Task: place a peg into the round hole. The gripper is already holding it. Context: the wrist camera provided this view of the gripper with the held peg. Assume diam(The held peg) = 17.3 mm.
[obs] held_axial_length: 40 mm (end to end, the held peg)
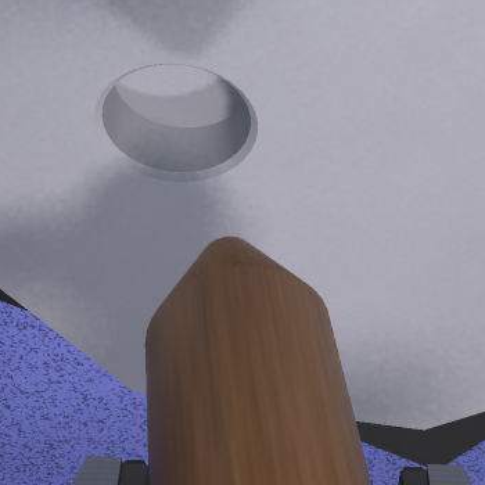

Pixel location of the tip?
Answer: x=227, y=256

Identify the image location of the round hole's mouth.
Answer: x=175, y=125

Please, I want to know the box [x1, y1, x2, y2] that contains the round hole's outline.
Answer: [101, 69, 250, 177]

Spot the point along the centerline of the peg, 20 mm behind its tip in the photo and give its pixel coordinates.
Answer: x=251, y=428

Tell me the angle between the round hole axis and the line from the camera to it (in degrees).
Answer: 45°

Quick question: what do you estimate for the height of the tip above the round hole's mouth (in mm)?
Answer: 18.0 mm

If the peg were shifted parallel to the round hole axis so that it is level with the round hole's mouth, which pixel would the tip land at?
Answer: x=235, y=131

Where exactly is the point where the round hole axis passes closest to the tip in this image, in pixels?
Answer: x=158, y=251

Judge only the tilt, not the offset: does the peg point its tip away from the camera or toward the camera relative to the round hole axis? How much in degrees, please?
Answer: away, 9°

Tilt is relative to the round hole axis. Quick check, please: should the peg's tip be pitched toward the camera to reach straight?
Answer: Yes

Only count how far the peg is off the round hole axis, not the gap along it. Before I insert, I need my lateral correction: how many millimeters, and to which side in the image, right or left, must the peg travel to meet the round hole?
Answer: 7.1 mm, left

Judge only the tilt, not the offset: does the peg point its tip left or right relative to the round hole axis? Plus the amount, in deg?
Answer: left, 8°

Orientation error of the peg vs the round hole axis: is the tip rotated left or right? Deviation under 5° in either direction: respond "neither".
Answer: left

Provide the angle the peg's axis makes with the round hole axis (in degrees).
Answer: 12°
